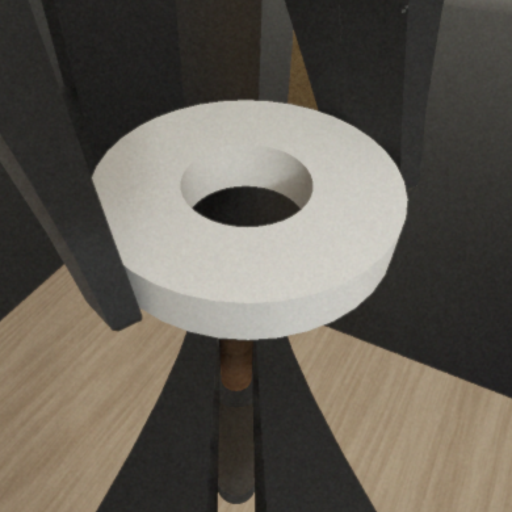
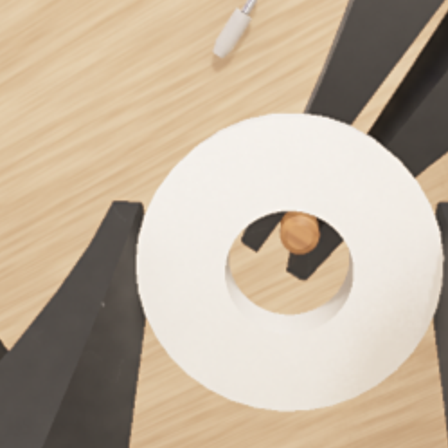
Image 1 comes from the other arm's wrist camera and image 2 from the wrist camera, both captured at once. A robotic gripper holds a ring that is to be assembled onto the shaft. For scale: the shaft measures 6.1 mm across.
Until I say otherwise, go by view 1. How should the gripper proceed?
It's lined up and straight, so guide it straight on.
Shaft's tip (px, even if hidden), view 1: (236,286)
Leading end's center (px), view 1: (246,223)
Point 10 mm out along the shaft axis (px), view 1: (236,237)
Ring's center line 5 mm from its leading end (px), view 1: (246,193)
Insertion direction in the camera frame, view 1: [0.00, 0.58, 0.81]
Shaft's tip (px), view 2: (299,236)
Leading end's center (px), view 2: (289,258)
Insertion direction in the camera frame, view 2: [0.02, -0.28, 0.96]
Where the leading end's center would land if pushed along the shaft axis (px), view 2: (289,237)
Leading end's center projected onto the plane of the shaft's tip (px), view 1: (244,282)
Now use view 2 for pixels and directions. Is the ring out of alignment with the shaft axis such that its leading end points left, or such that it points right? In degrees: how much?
0 degrees
